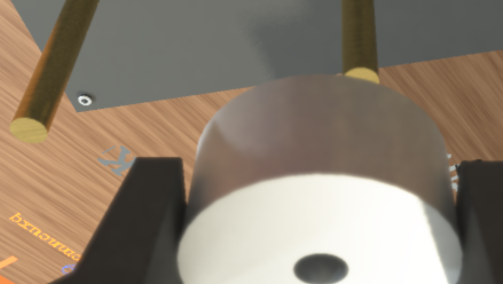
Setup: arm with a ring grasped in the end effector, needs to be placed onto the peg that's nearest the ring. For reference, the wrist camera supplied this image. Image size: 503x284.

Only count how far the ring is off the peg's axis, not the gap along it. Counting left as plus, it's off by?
7 mm
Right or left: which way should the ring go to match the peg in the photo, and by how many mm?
Right, 7 mm
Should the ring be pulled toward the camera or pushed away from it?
pushed
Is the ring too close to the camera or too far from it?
Too close
